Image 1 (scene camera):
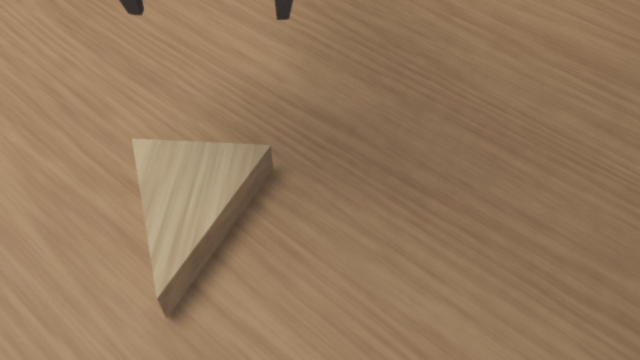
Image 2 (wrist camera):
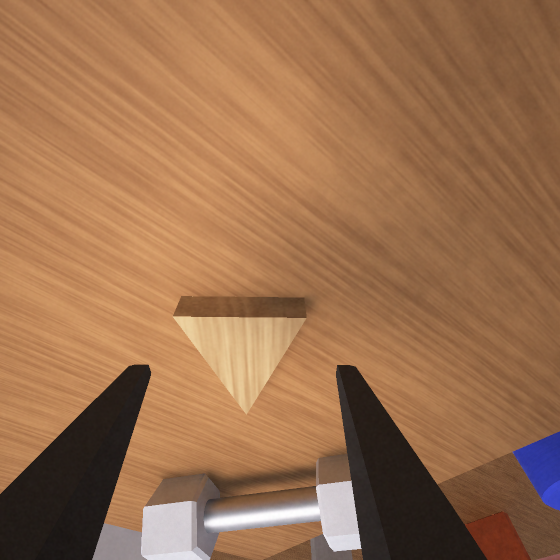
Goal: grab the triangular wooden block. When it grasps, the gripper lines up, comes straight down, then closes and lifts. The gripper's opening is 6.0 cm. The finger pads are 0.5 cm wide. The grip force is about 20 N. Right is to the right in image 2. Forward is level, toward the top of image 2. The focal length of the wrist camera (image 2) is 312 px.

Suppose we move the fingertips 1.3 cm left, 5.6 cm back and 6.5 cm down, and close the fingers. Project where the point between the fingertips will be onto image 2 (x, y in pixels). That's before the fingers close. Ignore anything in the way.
(237, 346)

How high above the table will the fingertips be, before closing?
0.7 cm

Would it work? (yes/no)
yes

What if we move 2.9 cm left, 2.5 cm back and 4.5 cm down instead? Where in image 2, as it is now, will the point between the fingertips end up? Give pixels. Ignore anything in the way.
(195, 330)

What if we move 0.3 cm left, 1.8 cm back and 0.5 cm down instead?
(241, 389)

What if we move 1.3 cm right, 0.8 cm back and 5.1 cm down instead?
(282, 294)

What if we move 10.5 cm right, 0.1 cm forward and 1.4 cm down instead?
(538, 333)

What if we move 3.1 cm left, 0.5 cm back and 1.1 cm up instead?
(137, 408)

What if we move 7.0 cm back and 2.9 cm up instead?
(249, 559)

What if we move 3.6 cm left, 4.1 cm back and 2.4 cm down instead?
(176, 386)

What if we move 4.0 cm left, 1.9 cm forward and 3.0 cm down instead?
(137, 269)
